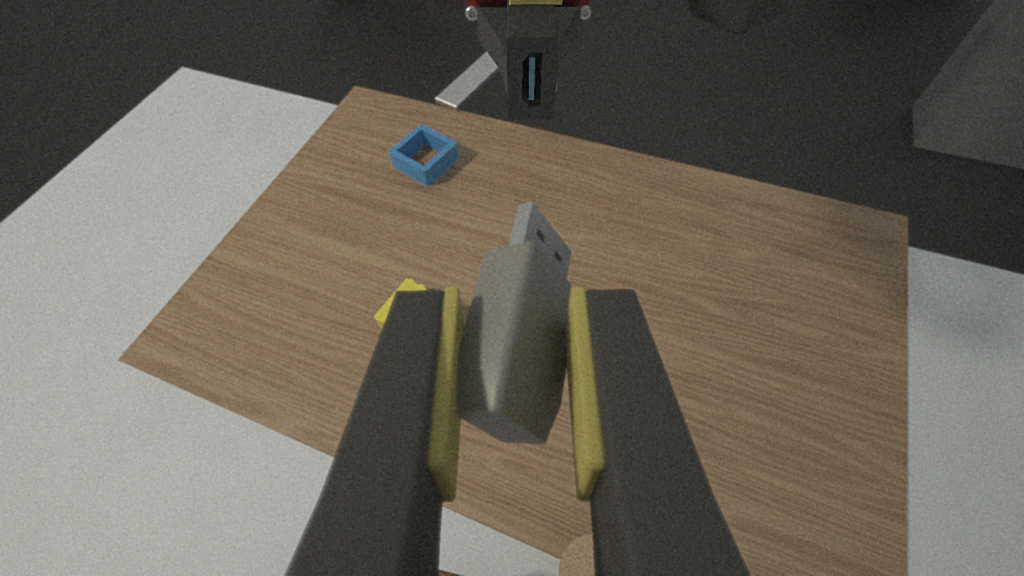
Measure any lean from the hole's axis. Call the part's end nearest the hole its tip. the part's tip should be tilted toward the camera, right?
no
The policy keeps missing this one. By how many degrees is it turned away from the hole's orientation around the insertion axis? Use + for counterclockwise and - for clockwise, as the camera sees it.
31°
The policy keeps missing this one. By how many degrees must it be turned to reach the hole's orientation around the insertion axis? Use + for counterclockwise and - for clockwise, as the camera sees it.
-31°
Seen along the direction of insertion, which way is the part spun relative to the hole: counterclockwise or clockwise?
It's spun counterclockwise.
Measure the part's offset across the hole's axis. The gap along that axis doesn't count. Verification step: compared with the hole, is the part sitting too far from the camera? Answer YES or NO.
NO
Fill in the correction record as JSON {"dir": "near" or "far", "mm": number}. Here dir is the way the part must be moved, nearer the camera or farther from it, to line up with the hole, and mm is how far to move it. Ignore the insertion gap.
{"dir": "far", "mm": 4.5}
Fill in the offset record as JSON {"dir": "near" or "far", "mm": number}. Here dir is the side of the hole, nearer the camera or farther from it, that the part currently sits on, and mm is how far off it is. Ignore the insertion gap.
{"dir": "near", "mm": 4.5}
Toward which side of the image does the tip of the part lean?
Right
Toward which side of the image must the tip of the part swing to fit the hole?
Left
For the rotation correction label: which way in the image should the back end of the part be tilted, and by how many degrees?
Right, 12°
